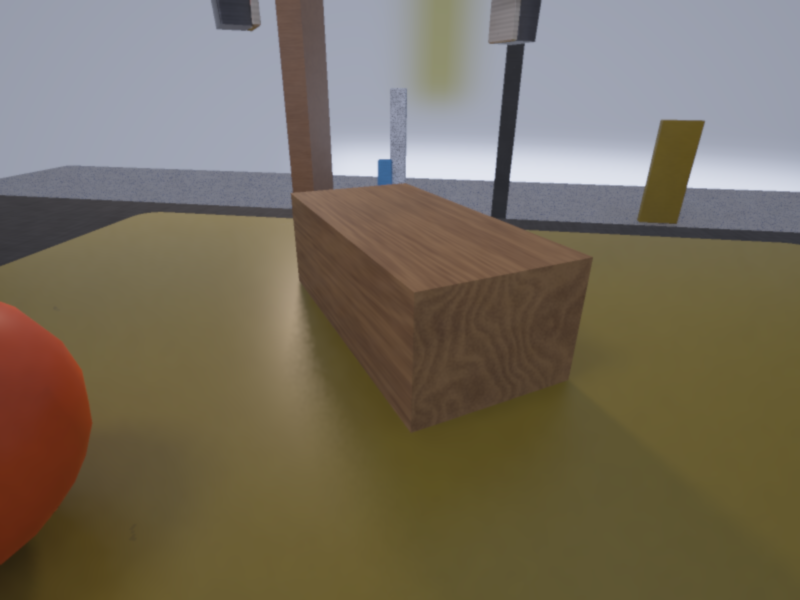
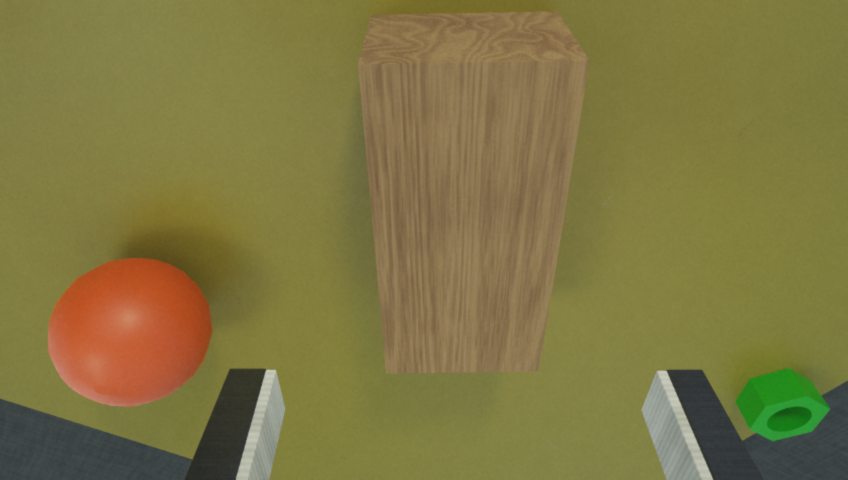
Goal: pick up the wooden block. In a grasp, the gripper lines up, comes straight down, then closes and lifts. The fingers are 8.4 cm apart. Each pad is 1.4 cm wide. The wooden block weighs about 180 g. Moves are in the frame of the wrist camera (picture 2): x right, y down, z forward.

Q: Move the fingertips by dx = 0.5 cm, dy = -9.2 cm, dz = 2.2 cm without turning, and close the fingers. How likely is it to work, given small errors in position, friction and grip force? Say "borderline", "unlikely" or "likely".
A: borderline

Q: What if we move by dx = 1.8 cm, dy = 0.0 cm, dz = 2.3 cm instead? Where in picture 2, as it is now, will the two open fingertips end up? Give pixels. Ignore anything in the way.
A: (368, 366) and (681, 367)

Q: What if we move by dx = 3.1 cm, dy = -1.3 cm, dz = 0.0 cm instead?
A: (415, 332) and (782, 333)
